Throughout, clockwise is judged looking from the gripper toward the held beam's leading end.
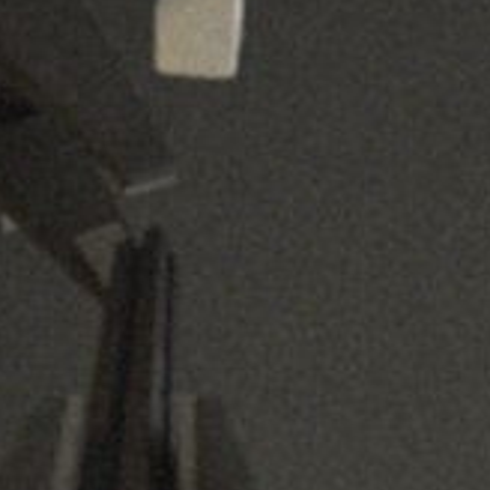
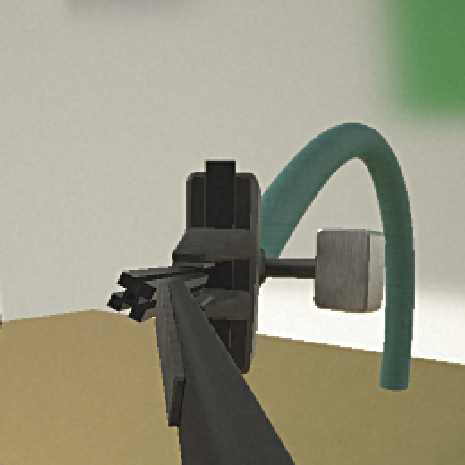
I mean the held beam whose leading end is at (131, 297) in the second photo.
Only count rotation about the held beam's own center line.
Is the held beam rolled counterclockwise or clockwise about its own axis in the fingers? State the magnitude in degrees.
24° counterclockwise
